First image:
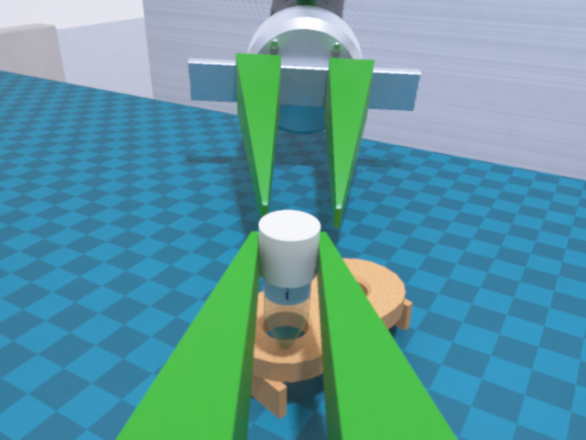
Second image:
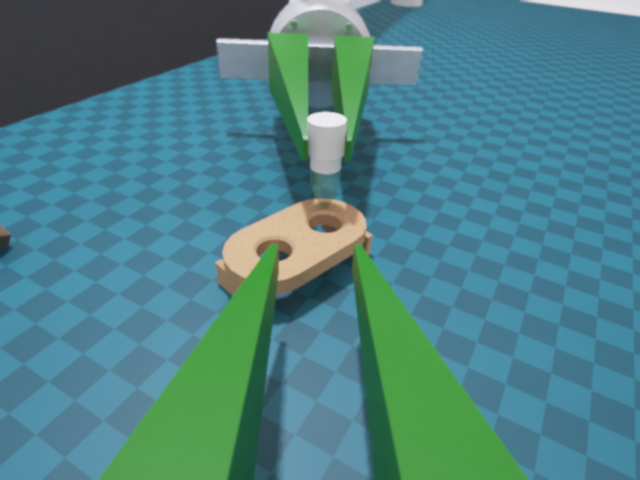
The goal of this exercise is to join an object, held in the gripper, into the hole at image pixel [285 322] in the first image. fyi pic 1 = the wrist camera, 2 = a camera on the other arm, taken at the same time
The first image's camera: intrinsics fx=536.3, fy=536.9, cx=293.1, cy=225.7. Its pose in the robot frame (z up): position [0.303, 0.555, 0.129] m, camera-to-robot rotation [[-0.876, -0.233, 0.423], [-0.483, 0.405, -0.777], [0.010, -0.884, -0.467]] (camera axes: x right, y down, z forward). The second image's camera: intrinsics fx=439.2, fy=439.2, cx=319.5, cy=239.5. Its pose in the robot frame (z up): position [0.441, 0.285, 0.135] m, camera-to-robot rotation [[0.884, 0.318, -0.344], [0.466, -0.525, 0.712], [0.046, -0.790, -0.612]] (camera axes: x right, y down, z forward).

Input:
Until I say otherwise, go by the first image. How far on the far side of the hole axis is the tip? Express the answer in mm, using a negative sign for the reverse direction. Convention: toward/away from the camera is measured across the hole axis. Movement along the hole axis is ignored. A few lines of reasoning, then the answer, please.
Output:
The first image: tip at [285, 345], hole at [285, 322]
The second image: tip at [324, 206], hole at [325, 221]
Let g be the gap along the axis, d the offset away from the first image's camera, and s the offset to the right in the first image
s ≈ -0.2 mm
In the first image it looks -7.1 mm out along the axis: 0.79 g + 0.62 d = -7.1
In the second image it looks 7.0 mm out along the axis: 0.82 g - 0.58 d - 0.04 s = 7.0
Solving: g = 0.2 mm, d = -11.7 mm
Answer: -11.7
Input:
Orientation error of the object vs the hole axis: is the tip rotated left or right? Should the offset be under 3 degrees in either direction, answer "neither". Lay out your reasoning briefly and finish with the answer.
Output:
Tip at [285, 345]
30 mm back along its center line: [288, 264]
If it were straight, that would be at [285, 262]
The difference has a component of 2.7 px right
At about 3.57 px/mm, that's 2.7 / 3.57 = 0.8 mm
Its top leans asin(0.8 / 30) = 2° that way, so its tip points left
Answer: neither
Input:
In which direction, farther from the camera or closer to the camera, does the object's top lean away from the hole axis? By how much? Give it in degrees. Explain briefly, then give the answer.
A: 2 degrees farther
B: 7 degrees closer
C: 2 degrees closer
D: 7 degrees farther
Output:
If it were straight, the object would be seen about 50° from end-on
It's seen about 48° from end-on
Its top leans 50 - 48 = 2° closer to the camera, so its tip points farther from the camera
Answer: C
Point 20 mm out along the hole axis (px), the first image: [286, 270]
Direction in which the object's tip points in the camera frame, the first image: [-0.04, 0.87, 0.50]
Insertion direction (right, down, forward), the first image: [-0.01, 0.88, 0.47]
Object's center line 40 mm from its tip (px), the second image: [326, 125]
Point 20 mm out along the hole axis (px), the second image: [327, 183]
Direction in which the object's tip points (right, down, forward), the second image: [-0.02, 0.81, 0.58]
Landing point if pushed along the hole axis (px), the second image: [324, 207]
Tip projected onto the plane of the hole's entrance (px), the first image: [285, 346]
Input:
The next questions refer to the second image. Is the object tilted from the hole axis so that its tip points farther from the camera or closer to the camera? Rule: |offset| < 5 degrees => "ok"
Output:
ok
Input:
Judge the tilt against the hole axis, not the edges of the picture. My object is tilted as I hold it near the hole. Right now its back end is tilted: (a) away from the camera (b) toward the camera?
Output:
a
